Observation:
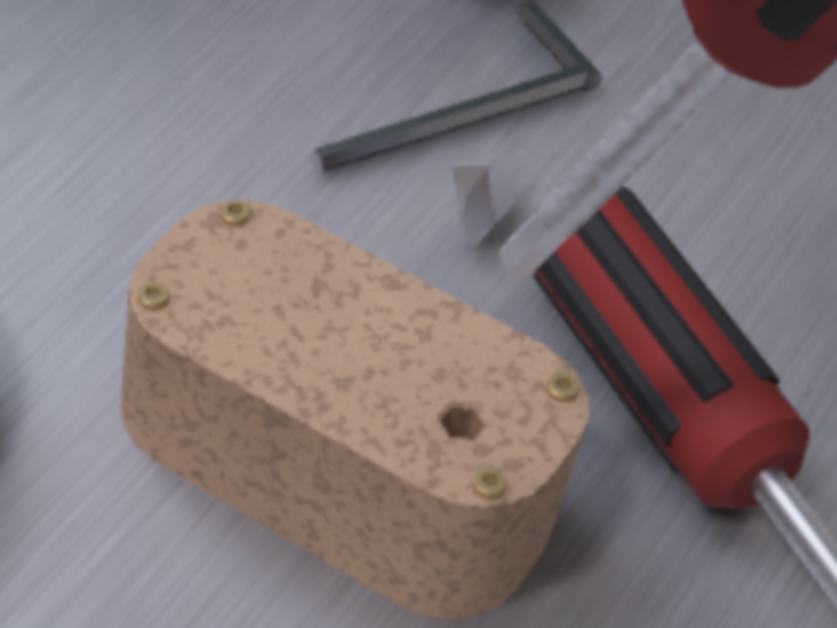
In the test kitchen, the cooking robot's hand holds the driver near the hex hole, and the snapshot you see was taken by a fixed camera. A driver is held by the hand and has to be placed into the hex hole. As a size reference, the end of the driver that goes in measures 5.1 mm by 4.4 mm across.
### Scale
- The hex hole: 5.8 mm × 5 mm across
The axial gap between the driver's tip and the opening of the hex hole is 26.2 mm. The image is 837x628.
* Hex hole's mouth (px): (463, 421)
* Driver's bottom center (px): (515, 261)
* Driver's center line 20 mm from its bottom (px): (603, 171)
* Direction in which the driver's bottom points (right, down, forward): [-0.37, 0.49, 0.79]
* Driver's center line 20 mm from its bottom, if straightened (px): (547, 138)
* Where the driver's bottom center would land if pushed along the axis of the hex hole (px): (479, 401)
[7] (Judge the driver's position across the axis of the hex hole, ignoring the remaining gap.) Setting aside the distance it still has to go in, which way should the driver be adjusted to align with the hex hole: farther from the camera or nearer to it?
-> Nearer
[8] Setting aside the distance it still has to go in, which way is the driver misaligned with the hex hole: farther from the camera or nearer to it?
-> Farther
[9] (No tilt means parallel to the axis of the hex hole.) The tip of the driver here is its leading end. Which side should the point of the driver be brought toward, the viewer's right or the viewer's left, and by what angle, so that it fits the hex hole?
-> The viewer's right, 20°
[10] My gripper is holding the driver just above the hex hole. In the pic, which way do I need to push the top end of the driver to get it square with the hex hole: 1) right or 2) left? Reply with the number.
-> 2
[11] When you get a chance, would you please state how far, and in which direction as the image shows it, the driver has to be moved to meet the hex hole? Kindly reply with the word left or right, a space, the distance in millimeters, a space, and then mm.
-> left 1.3 mm
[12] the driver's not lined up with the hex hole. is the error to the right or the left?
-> to the right
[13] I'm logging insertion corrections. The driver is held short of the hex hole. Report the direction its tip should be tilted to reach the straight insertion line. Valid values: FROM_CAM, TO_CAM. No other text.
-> TO_CAM
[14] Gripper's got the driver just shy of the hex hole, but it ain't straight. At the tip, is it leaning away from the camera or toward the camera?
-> Away
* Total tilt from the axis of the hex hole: 21°
